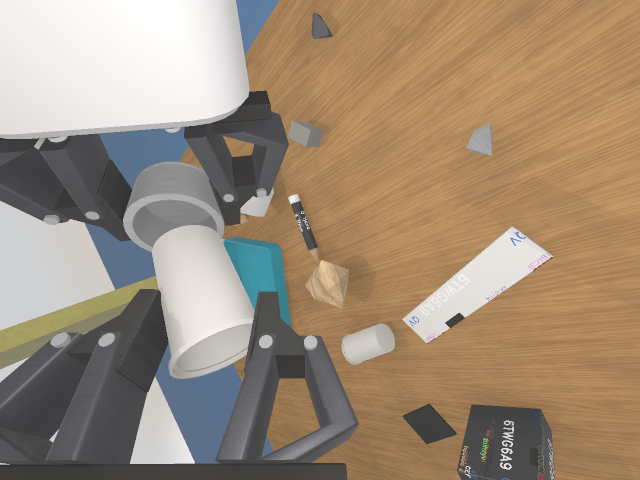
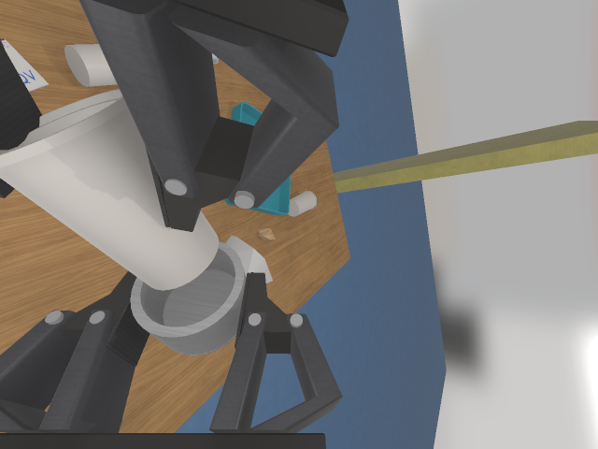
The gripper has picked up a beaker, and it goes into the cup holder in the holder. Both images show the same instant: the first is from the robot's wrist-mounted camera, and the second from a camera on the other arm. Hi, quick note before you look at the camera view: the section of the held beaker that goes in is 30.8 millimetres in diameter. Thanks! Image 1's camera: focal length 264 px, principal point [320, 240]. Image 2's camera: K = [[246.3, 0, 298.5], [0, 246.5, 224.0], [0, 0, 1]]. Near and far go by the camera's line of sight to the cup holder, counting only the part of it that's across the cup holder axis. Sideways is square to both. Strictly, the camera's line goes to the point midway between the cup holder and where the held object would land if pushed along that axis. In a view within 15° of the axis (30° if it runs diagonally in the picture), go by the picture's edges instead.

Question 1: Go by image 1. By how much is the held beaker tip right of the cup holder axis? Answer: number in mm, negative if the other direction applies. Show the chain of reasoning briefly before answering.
Tip at [188, 248], cup holder at [177, 229]
Gap along the axis ≈ 6.5 mm
Pushed straight in, it lands at [189, 238]
Its miss has a component of 13.1 px right
Scale that way ≈ 2.27 px/mm
Offset = 13.1 / 2.27 = 5.8 mm
Answer: 5.8

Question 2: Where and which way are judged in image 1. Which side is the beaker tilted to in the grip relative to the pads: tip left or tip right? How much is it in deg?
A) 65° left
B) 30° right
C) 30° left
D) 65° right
C

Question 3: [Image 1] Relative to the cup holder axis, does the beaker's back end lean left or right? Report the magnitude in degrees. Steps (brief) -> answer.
Tip at [188, 248]
50 mm back along its center line: [218, 338]
If it were straight, that would be at [179, 348]
The difference has a component of 38.3 px right
At about 2.86 px/mm, that's 38.3 / 2.86 = 13.4 mm
Its back end leans asin(13.4 / 50) = 16° that way, so its tip points left
Answer: Right, 16°

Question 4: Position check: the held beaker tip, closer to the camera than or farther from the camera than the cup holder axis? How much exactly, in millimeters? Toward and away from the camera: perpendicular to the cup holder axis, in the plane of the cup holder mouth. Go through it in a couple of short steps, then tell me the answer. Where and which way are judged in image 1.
Image 1: tip at [188, 248], cup holder at [177, 229]
Image 2: tip at [182, 255], cup holder at [189, 280]
Let g be the gap along the axis, d the offset away from image 1's camera, and s the offset to the right in image 1
s ≈ 5.8 mm
In image 1 it looks 8.7 mm out along the axis: 0.71 g + 0.71 d - 0.02 s = 8.7
In image 2 it looks 2.8 mm across the axis (right is positive): 0.9 d - 0.45 s = 2.8
Solving: g = 6.4 mm, d = 6.0 mm
Answer: Farther, 6.0 mm

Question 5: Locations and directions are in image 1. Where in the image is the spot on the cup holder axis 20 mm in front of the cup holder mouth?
[173, 261]

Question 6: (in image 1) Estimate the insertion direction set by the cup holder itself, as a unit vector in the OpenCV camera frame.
[-0.25, -0.73, 0.64]

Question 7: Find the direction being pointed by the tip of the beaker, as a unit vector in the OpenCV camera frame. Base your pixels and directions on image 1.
[-0.50, -0.70, 0.51]

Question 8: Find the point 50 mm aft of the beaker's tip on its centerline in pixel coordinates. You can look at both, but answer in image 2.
[73, 140]

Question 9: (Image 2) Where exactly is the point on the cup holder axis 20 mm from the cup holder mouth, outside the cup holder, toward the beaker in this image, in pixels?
[171, 252]

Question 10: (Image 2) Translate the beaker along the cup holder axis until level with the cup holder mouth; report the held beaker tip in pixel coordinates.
[187, 264]
